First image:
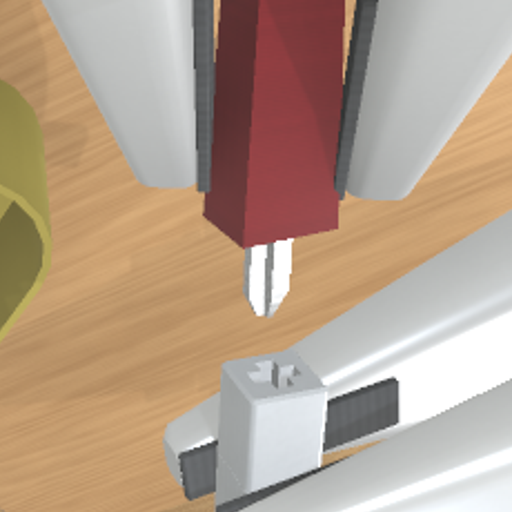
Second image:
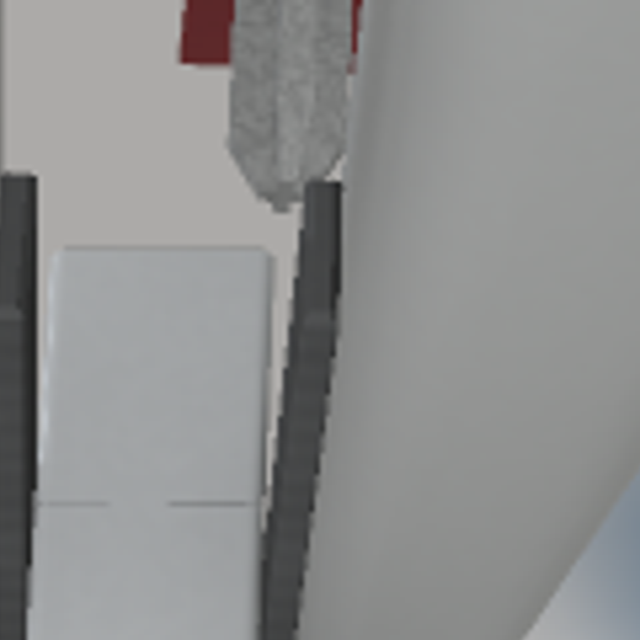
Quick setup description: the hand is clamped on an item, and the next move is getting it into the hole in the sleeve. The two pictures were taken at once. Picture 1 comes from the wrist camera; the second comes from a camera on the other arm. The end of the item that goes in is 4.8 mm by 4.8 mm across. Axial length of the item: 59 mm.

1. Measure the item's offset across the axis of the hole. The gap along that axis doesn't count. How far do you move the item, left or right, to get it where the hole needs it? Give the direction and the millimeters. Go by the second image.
4.8 mm left

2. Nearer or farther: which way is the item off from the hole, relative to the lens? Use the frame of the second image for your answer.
Nearer

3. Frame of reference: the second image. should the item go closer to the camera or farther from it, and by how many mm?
farther from the camera, 0.7 mm

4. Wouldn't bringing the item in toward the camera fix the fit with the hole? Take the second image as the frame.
No
